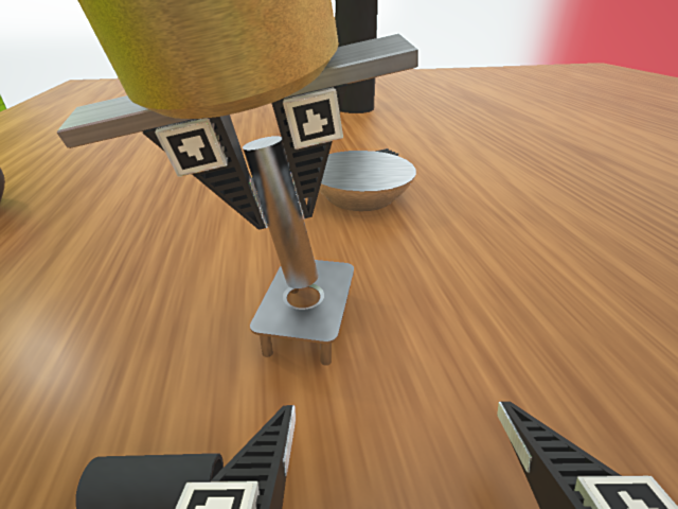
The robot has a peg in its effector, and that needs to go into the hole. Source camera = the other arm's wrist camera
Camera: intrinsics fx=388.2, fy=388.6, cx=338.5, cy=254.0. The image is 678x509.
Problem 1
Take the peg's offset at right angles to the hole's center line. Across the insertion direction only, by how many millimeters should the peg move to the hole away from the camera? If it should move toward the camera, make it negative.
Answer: -1.9 mm
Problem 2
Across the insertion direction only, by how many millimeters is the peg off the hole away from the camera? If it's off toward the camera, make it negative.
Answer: +1.9 mm
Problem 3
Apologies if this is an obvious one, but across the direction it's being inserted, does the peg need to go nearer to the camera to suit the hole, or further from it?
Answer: nearer
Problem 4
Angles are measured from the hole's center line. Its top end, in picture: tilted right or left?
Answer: left
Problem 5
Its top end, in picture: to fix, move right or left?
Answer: right
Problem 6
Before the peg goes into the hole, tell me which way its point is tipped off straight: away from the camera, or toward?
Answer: Toward
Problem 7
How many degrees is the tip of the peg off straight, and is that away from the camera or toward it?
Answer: 3.5°, toward the camera
